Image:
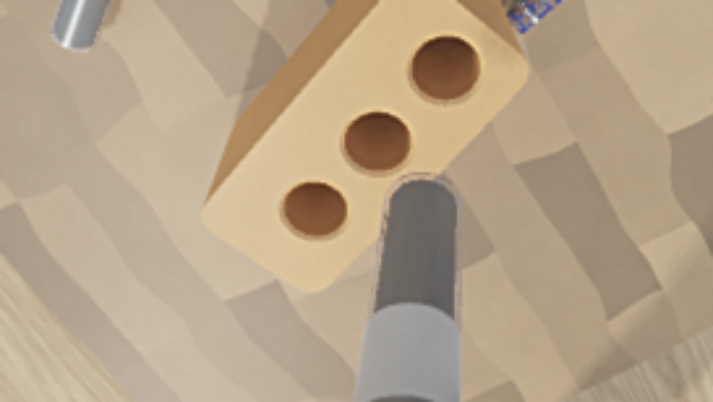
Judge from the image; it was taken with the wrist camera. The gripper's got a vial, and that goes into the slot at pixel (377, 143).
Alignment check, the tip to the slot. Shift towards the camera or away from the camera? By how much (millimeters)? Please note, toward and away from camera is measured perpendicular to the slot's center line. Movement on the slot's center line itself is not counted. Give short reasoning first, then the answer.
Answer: Tip at [423, 202], slot at [377, 143]
Gap along the axis ≈ 49.7 mm
Pushed straight in, it lands at [415, 109]
Its miss has a component of 33.2 px towards the camera
Scale that way ≈ 3.18 px/mm
Offset = 33.2 / 3.18 = 10.4 mm
=> 10.4 mm away

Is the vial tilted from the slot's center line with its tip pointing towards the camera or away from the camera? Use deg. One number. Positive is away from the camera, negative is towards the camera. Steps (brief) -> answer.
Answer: If it were straight, the vial would be seen about 31° from end-on
It's seen about 36° from end-on
Its rear end leans 36 - 31 = 5° away from the camera, so its tip points towards the camera
=> -5

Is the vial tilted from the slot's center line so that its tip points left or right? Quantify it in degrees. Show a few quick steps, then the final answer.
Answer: Tip at [423, 202]
50 mm back along its center line: [410, 363]
If it were straight, that would be at [436, 349]
The difference has a component of 26.6 px left
At about 5.73 px/mm, that's 26.6 / 5.73 = 4.6 mm
Its rear end leans asin(4.6 / 50) = 5° that way, so its tip points right
=> 5° right
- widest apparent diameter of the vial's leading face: 71 px
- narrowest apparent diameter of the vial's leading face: 57 px
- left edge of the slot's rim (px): [344, 144]
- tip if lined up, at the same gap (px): [376, 241]
